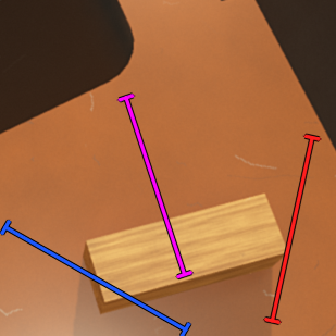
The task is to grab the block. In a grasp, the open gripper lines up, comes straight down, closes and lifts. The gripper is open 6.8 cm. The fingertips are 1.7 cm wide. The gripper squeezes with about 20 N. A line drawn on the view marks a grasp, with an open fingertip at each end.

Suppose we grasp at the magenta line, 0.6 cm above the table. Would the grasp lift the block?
No.
